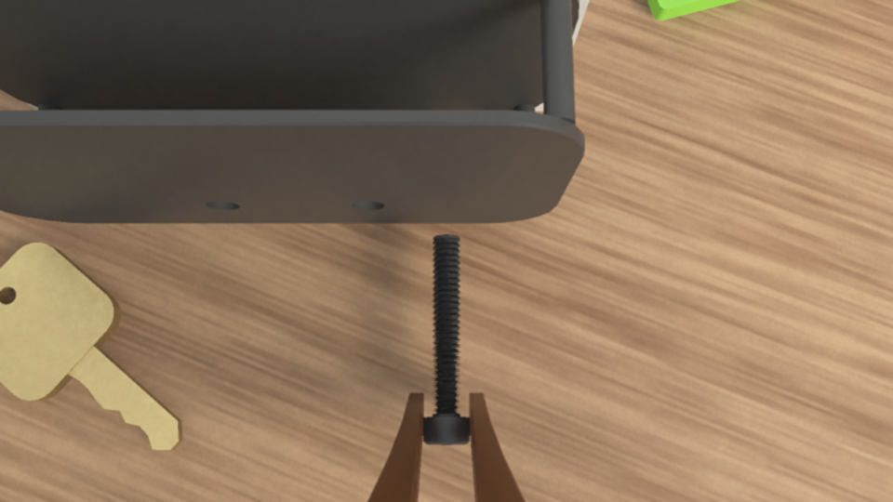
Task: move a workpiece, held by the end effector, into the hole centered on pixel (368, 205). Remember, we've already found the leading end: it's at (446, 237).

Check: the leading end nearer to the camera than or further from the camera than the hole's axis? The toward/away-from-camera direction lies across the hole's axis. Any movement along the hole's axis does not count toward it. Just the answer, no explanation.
further

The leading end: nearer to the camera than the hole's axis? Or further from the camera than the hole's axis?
further
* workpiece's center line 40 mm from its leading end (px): (446, 433)
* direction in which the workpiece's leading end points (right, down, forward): [0.00, -0.98, 0.21]
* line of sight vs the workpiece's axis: 76.9 degrees
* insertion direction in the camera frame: [0.00, -0.98, 0.21]
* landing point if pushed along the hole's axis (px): (446, 209)
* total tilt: 0.0 degrees
